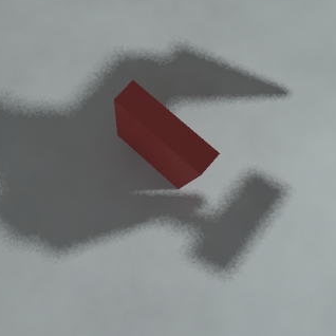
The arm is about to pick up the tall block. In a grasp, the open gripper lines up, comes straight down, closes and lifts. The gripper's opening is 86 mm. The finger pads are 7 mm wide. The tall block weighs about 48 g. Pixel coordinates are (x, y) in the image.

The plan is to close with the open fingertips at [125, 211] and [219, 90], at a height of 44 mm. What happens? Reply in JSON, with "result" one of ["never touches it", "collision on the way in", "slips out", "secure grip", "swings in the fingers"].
{"result": "secure grip"}
